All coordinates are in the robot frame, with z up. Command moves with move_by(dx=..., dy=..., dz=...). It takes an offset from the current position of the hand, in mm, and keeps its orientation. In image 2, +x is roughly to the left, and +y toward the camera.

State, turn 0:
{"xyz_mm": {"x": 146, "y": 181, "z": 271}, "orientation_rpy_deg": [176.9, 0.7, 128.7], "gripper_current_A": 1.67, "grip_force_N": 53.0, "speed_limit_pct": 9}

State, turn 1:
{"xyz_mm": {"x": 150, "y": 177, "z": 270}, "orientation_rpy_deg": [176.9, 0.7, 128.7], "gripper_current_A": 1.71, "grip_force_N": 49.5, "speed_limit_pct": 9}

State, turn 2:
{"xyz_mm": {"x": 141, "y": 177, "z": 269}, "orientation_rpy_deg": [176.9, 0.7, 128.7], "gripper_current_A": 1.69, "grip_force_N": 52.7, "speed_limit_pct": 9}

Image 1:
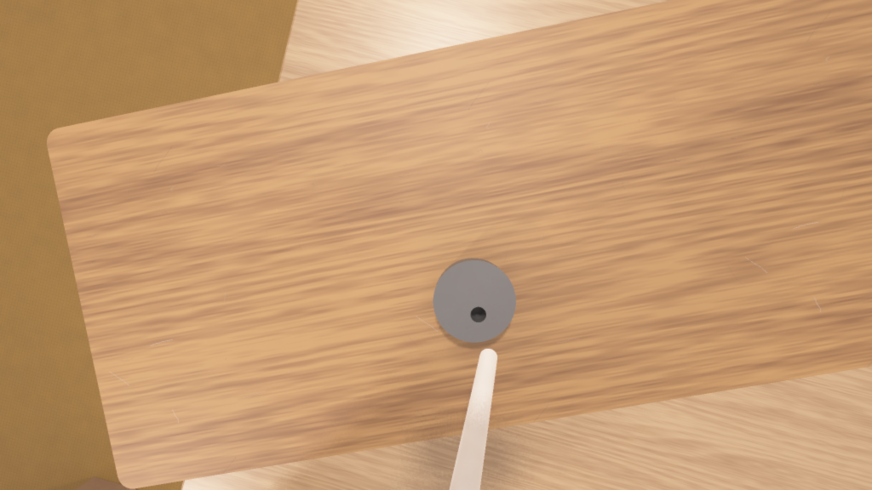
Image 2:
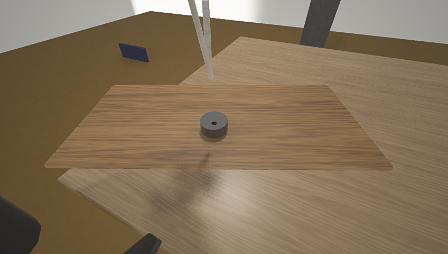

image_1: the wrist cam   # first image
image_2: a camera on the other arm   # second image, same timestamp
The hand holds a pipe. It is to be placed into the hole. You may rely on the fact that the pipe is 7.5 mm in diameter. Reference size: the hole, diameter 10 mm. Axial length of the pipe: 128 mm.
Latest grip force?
52.7 N
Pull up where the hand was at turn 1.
{"x": 150, "y": 177, "z": 270}
